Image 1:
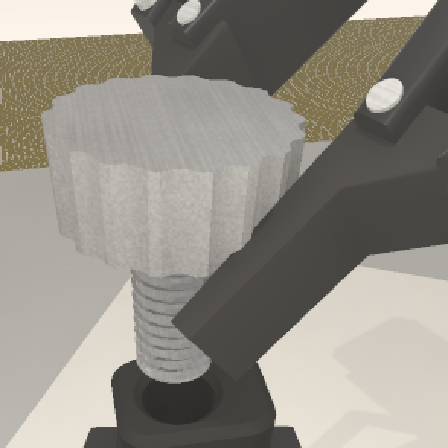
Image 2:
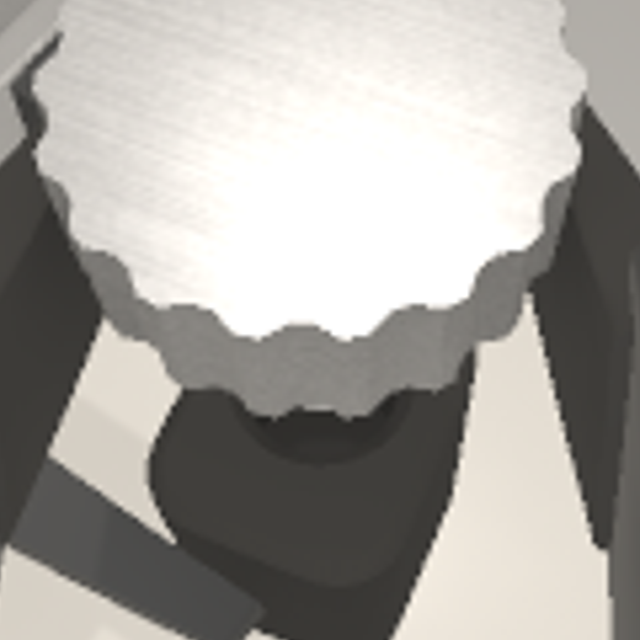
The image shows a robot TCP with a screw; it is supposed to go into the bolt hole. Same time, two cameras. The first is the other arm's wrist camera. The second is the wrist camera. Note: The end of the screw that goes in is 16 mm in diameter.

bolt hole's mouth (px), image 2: (321, 377)
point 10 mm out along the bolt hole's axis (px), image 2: (317, 337)
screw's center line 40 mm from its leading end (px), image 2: (310, 123)
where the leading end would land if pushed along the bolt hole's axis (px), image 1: (175, 390)
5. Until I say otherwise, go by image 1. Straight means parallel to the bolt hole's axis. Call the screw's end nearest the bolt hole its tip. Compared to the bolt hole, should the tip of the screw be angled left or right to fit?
Right.
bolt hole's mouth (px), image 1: (178, 391)
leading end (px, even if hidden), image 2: (327, 340)
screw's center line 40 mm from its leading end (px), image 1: (174, 156)
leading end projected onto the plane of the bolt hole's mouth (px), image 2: (329, 374)
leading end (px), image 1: (174, 359)
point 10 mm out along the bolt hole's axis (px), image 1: (177, 356)
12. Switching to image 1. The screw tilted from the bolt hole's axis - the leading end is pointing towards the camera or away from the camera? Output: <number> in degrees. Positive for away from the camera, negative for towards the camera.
-1.2
